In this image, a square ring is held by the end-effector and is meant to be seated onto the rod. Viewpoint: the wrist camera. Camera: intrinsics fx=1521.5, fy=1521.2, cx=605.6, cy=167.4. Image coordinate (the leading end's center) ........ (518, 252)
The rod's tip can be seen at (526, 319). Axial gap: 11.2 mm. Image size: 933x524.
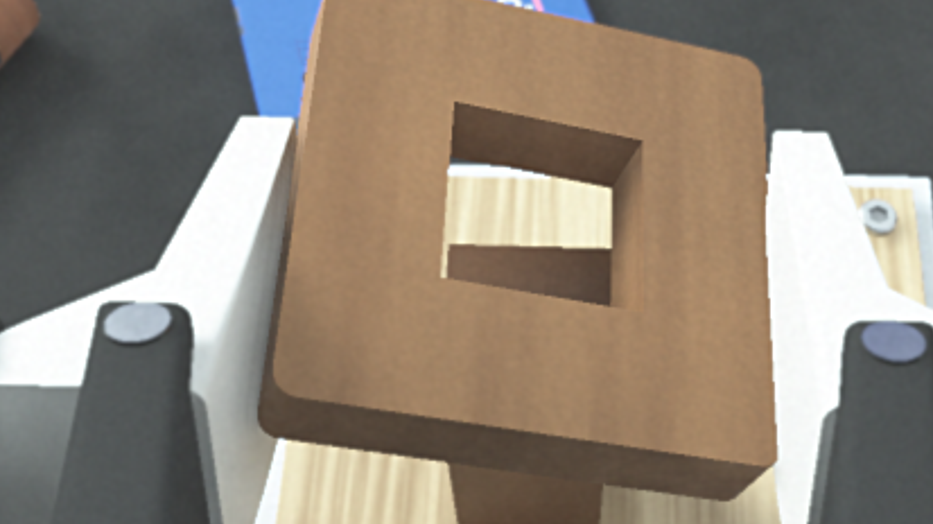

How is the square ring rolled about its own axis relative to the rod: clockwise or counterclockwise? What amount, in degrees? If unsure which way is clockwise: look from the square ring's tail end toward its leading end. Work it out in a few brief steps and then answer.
Across its leading end, its midline runs from (285, 210) to (733, 291)
Matched to the rod, that would run from (285, 210) to (733, 291)
So it's rolled about 0°
So: 0°
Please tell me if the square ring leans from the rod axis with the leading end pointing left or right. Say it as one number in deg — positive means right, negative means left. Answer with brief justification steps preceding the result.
Leading end at (518, 252)
10 mm back along its center line: (550, 199)
If it were straight, that would be at (516, 198)
The difference has a component of 33.9 px right
At about 11.17 px/mm, that's 33.9 / 11.17 = 3.0 mm
Its tail end leans asin(3.0 / 10) = 17° that way, so its leading end points left
So: -17
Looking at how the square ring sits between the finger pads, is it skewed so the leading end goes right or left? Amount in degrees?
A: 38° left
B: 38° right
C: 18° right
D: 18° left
D
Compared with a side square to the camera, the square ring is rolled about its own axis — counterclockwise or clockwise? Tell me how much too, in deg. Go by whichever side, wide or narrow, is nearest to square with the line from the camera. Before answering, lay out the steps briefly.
Across its leading end, its midline runs from (285, 210) to (733, 291)
Square to the camera, that would run from (318, 132) to (718, 372)
So it's rolled about 24° counterclockwise
So: Counterclockwise, 24°
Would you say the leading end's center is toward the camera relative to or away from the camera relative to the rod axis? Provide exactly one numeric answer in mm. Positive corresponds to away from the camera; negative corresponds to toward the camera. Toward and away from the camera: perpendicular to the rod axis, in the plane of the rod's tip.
1.6
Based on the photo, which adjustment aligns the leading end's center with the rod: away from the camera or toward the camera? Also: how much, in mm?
Toward, 1.6 mm
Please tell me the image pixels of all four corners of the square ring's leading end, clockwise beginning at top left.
(313, 20), (725, 109), (742, 505), (252, 436)
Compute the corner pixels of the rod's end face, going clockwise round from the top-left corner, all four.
(448, 243), (611, 248), (610, 399), (436, 395)
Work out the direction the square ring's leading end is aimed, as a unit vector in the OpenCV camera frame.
[-0.33, 0.52, 0.79]
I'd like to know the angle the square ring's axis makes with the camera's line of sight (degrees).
34°
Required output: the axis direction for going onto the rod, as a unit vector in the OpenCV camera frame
[-0.03, 0.53, 0.85]
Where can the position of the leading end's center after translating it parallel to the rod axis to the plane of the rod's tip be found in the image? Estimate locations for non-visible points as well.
(520, 305)
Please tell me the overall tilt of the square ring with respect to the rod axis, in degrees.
18°
